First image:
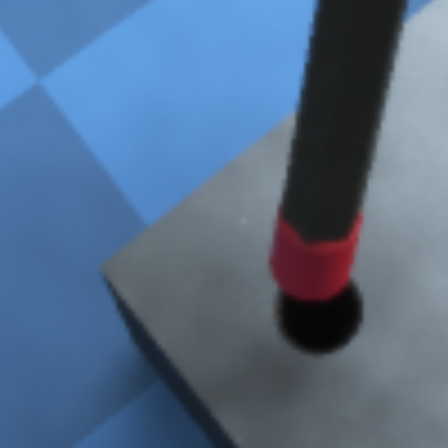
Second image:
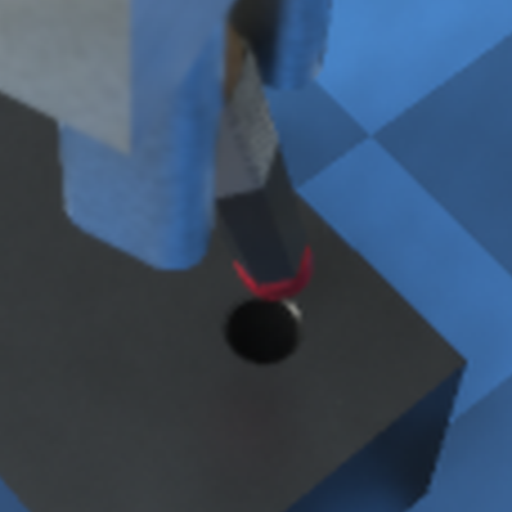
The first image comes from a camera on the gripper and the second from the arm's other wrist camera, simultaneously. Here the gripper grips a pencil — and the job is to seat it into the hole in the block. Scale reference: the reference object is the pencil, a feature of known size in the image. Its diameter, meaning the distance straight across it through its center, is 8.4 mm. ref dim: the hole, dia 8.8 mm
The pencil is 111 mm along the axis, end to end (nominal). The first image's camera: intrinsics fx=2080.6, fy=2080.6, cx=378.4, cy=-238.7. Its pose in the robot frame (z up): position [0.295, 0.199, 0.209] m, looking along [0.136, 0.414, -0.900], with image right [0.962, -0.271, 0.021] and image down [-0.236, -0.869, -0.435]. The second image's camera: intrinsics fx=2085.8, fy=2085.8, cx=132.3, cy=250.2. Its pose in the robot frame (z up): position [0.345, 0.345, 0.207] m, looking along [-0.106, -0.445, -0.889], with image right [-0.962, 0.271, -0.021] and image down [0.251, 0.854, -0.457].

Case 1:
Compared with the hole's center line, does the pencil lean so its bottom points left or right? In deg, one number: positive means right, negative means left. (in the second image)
4
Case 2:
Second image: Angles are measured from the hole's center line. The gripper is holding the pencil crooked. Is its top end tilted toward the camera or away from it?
toward
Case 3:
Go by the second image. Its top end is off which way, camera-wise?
Toward the camera.
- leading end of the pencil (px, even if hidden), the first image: [309, 268]
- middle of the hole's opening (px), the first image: [318, 309]
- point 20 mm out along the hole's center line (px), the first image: [317, 270]
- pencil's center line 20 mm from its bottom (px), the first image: [331, 160]
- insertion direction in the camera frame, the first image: [-0.02, 0.44, 0.90]
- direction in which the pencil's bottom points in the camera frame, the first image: [-0.13, 0.69, 0.71]
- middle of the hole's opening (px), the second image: [263, 328]
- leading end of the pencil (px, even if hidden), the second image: [276, 264]
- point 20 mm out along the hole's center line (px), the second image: [269, 254]
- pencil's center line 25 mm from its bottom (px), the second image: [262, 230]
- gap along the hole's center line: 18 mm
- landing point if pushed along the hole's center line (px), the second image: [270, 332]
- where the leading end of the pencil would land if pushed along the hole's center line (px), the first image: [311, 304]
